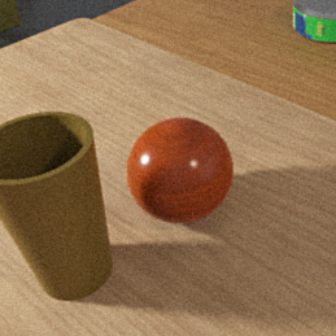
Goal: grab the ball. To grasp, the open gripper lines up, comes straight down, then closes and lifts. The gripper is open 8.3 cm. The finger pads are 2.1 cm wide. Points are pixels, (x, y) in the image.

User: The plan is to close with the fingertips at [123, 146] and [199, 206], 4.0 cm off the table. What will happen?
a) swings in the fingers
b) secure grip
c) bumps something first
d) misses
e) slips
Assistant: b
